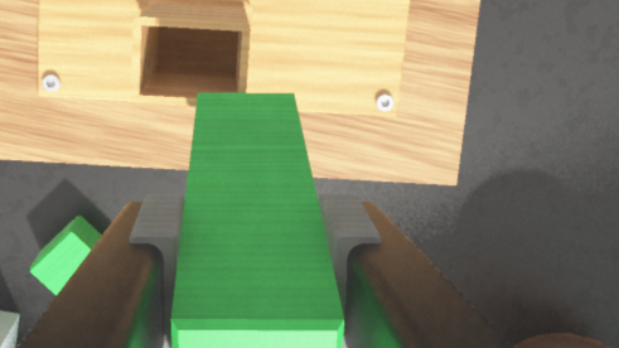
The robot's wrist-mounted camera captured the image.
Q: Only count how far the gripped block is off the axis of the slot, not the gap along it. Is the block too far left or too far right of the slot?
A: right
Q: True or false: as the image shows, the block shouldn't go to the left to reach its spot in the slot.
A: False
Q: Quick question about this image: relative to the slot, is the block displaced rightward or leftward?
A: It's displaced rightward.
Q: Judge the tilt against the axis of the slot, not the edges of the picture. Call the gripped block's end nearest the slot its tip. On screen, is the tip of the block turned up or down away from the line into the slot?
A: up
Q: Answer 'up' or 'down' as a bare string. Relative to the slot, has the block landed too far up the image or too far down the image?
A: down
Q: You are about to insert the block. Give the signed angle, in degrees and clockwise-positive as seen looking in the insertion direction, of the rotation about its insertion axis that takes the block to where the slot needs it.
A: +3.4°
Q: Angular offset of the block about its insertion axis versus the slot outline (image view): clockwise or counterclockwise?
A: counterclockwise
